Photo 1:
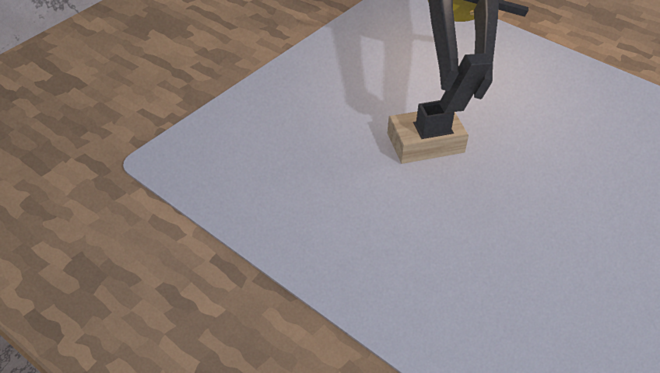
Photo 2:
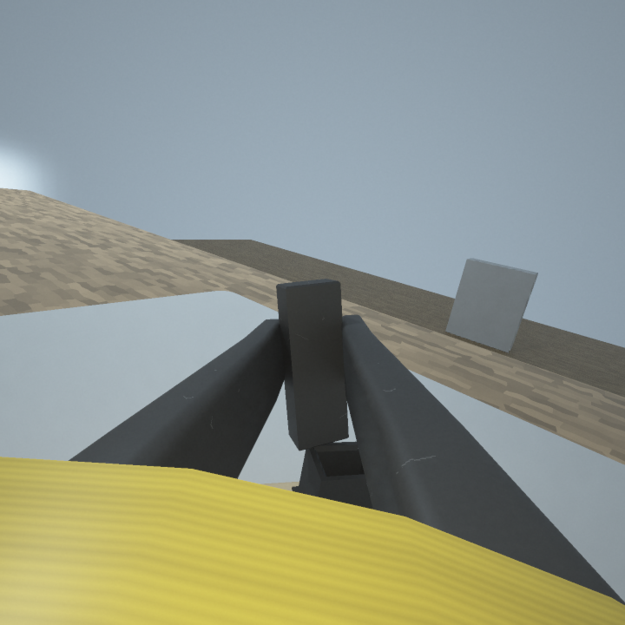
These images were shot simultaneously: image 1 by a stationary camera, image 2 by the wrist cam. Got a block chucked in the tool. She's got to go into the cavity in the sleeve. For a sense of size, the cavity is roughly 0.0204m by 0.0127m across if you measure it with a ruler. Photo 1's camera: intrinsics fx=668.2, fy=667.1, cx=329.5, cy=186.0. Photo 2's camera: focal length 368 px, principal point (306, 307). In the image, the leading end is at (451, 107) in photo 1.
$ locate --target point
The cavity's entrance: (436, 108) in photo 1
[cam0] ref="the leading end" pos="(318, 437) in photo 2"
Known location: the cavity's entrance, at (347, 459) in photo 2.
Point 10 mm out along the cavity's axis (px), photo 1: (437, 99)
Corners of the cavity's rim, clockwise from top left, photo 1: (423, 105), (444, 101), (449, 110), (428, 114)
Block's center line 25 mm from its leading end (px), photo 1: (462, 87)
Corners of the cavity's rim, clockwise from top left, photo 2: (317, 448), (365, 446), (379, 470), (327, 473)
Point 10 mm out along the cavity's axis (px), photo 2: (353, 436)
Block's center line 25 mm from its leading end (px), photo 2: (314, 375)
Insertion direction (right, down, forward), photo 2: [-0.16, 0.94, 0.29]
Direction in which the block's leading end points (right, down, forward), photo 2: [0.07, 0.98, 0.18]
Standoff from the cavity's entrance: 4.5 mm
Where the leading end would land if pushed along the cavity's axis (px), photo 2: (316, 447)
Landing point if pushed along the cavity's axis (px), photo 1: (450, 111)
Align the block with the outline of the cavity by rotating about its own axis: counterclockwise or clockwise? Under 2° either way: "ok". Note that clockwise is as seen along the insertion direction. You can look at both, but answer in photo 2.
Clockwise
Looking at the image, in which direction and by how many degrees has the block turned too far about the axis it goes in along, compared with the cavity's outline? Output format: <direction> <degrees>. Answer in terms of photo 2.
counterclockwise 5
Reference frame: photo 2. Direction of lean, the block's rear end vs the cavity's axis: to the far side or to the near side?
Far side
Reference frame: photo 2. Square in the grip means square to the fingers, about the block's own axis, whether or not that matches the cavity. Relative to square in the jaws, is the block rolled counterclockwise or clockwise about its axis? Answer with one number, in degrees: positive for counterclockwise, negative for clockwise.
24
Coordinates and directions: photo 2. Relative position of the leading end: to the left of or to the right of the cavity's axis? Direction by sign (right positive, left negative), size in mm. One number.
-12.5
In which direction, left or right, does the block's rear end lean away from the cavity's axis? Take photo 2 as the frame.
Left
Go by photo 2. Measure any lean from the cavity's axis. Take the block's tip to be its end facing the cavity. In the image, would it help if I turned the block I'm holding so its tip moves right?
No
